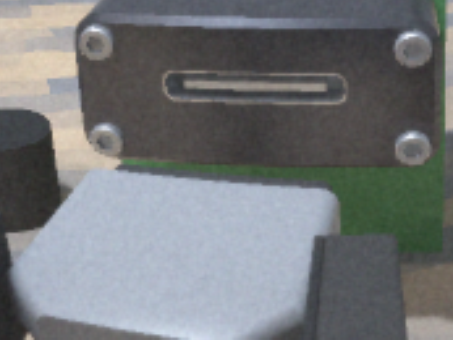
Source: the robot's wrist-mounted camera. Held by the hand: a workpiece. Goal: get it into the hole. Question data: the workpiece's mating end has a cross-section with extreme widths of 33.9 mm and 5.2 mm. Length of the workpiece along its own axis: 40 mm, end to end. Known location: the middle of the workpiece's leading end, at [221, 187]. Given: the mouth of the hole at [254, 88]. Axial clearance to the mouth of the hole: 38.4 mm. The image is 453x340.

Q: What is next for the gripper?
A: Tilt the workpiece's tail end 5° right and 2° towards the camera, pivoting on its leading end. Then guide it straight in.

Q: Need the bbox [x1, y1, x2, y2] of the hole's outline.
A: [165, 72, 345, 102]

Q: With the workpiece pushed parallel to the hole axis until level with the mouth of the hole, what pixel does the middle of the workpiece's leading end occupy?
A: [253, 88]
